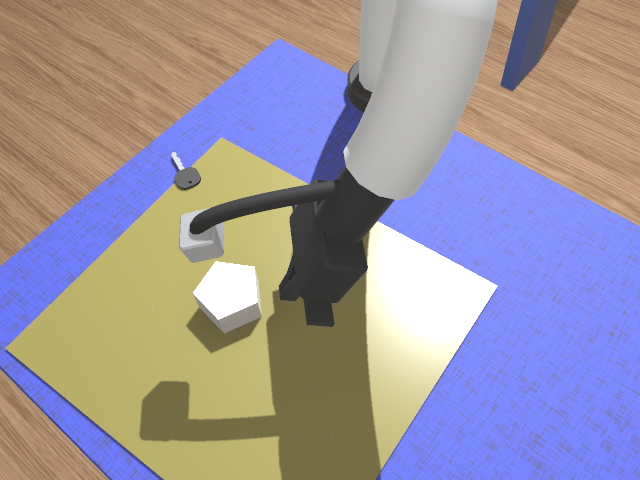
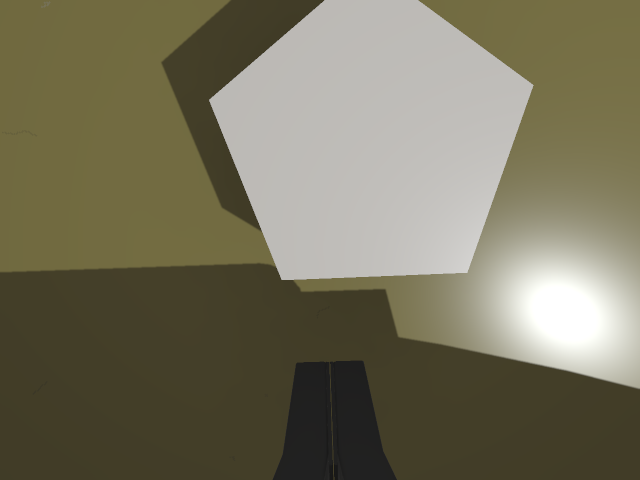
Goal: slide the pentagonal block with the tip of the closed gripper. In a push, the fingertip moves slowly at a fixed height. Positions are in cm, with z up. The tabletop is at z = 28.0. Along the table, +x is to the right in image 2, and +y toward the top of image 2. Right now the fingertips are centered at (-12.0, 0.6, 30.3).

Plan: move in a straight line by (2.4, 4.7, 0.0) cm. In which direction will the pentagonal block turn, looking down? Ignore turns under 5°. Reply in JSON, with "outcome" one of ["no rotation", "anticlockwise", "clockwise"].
{"outcome": "anticlockwise"}

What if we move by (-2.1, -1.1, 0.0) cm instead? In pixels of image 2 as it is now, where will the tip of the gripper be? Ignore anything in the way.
(243, 420)

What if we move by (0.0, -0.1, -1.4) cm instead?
(329, 358)

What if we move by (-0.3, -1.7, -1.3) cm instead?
(317, 414)
